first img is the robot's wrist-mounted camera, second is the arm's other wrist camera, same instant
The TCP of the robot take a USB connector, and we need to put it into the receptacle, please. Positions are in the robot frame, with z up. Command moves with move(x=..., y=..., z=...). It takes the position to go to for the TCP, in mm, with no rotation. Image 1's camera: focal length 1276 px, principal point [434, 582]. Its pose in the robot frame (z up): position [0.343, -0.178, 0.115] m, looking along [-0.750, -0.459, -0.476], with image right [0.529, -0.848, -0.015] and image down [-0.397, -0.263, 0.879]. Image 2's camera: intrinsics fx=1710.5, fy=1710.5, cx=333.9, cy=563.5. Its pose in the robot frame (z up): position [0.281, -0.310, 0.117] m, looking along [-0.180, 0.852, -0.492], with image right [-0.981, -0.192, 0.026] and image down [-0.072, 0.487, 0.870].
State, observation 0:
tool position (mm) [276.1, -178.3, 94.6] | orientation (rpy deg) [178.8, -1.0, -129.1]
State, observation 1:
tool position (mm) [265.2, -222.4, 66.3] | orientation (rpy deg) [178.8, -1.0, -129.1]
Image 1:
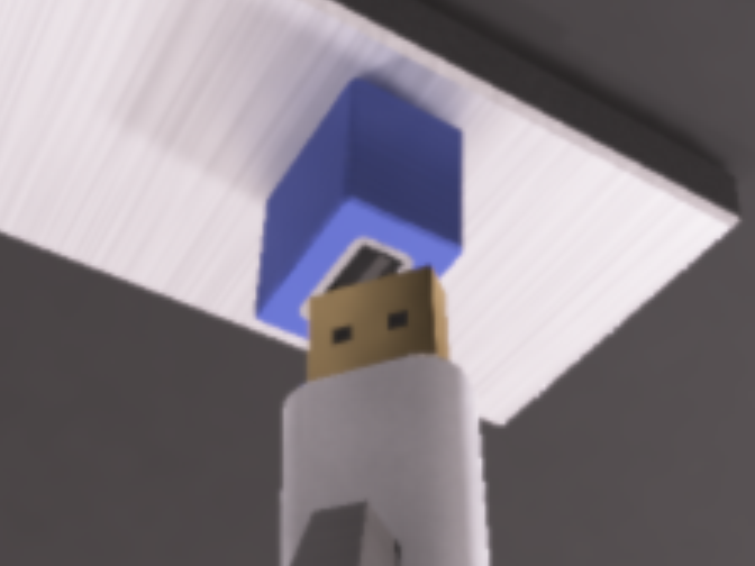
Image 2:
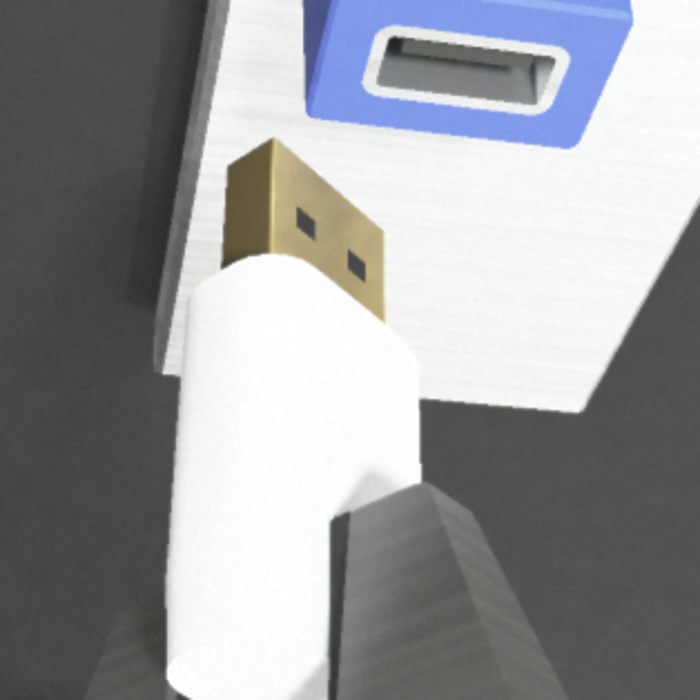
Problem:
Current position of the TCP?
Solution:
[265.2, -222.4, 66.3]
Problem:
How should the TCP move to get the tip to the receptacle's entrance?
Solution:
move(x=254.0, y=-225.7, z=55.6)
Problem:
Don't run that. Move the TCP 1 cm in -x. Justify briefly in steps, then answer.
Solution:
Now at [265.2, -222.4, 66.3]
Move by [-10.0, 0.0, 0.0]
x: 265.2 - 10.0 = 255.2
y: -222.4 + 0.0 = -222.4
z: 66.3 + 0.0 = 66.3
Answer: move(x=255.2, y=-222.4, z=66.3)
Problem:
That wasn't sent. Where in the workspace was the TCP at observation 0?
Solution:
[276.1, -178.3, 94.6]
